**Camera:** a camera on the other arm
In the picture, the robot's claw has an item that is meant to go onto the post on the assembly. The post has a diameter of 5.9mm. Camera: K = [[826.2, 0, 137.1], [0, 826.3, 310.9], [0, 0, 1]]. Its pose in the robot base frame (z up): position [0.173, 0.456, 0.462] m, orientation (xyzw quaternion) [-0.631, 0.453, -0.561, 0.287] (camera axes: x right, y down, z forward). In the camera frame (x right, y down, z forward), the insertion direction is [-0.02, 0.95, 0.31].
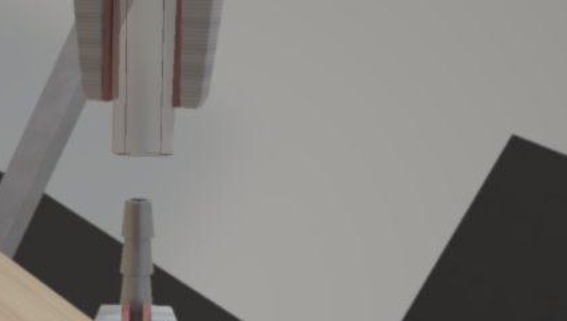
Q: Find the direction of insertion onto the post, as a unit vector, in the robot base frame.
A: [0.07, -0.43, -0.90]
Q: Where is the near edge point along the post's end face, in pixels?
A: (138, 202)
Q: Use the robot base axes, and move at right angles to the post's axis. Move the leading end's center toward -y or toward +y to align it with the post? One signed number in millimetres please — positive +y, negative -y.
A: 0.6
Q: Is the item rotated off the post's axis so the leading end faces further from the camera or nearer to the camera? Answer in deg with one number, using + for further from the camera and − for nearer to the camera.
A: -4
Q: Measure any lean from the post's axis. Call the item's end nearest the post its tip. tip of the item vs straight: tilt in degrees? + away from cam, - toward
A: -4°
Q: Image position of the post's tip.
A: (138, 200)
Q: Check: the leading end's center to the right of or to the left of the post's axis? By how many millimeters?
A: 0.6 mm right
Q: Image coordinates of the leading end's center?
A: (143, 154)
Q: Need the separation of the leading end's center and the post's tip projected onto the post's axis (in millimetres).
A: 7.7
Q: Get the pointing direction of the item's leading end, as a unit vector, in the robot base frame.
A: [-0.01, -0.44, -0.90]
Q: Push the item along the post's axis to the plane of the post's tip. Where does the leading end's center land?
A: (141, 198)
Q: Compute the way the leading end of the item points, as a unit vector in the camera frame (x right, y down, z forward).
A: [-0.01, 0.97, 0.24]
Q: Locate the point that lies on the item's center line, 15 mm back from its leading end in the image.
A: (144, 64)
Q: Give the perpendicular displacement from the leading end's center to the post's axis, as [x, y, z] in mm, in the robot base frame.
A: [-1.6, 0.6, -0.4]
